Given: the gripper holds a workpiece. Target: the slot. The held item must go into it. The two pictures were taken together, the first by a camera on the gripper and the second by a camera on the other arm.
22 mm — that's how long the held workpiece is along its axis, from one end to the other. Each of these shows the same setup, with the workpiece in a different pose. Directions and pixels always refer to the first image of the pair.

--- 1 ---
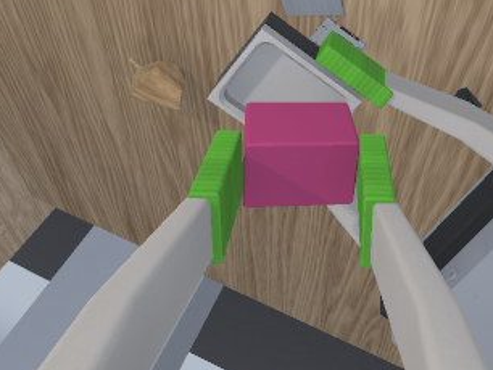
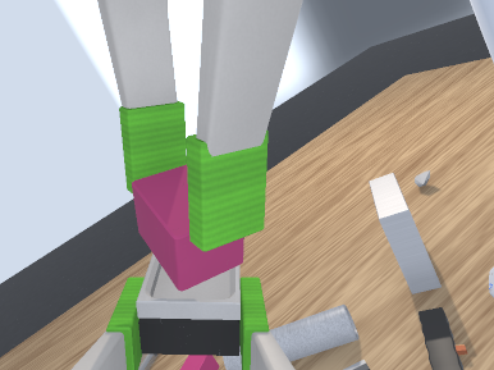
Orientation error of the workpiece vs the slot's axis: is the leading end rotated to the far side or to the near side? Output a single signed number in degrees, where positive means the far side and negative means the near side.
-5
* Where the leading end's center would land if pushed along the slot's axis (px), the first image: (298, 114)

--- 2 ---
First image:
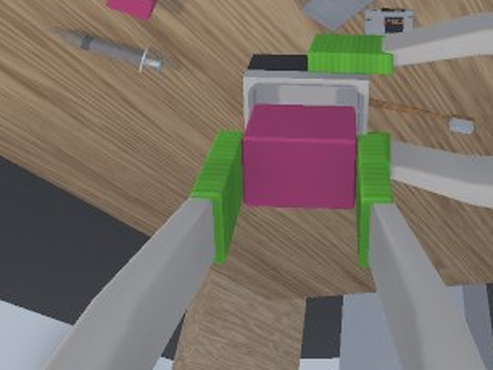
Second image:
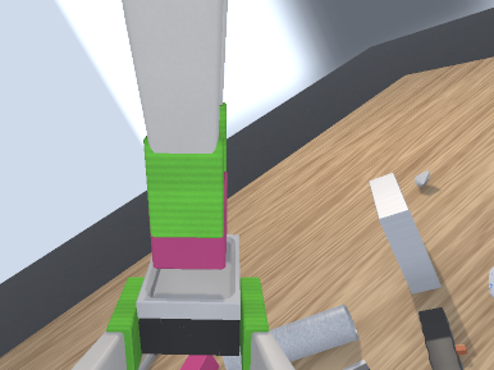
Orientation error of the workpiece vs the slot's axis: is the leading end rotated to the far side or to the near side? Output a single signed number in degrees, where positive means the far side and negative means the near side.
0
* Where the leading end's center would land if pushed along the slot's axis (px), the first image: (305, 122)

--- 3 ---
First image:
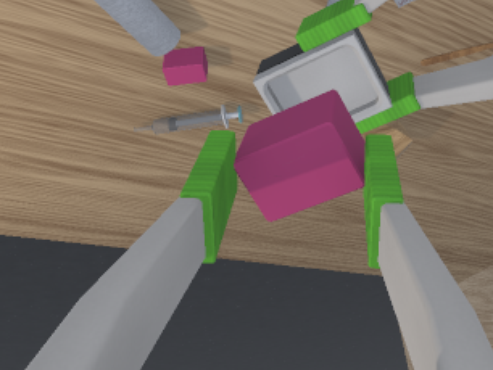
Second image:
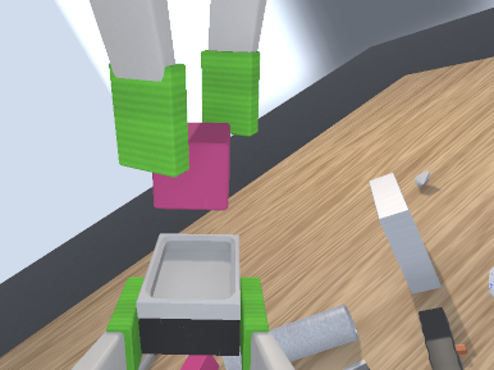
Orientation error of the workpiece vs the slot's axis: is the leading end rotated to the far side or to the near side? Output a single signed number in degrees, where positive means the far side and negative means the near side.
-1
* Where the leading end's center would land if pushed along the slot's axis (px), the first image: (311, 98)

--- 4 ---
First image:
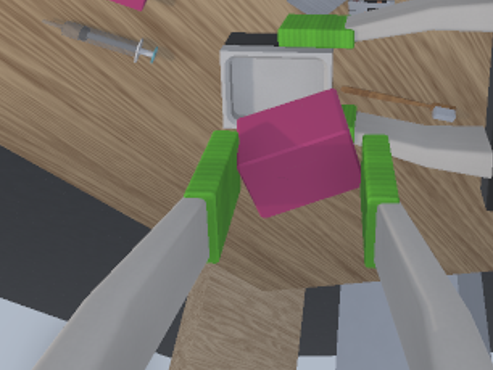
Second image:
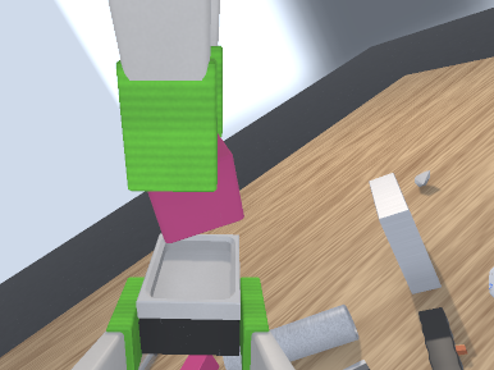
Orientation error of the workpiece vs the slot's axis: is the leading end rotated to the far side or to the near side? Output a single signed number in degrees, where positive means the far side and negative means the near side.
-8
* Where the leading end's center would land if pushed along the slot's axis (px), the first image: (302, 89)

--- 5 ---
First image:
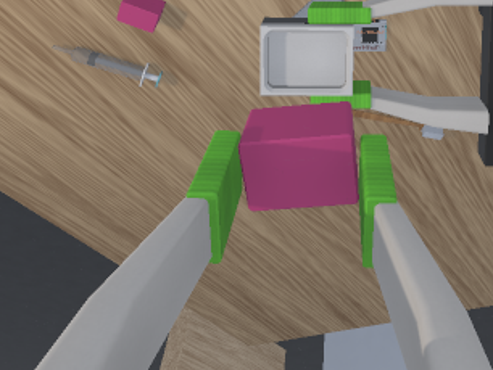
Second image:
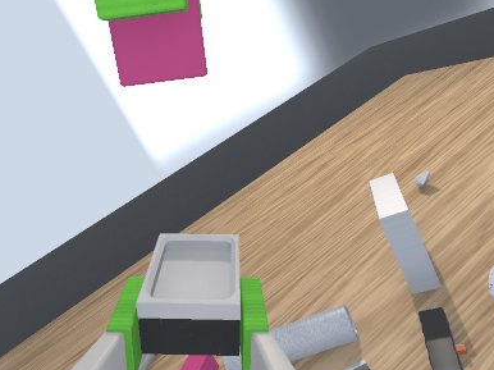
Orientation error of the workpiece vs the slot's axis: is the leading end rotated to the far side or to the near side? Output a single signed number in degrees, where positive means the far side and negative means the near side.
-7
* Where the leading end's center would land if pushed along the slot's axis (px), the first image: (306, 75)
